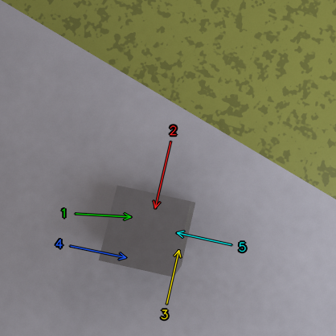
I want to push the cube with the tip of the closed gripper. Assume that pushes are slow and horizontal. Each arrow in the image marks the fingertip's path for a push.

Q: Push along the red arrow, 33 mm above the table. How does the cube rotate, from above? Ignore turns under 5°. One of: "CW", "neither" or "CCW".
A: neither
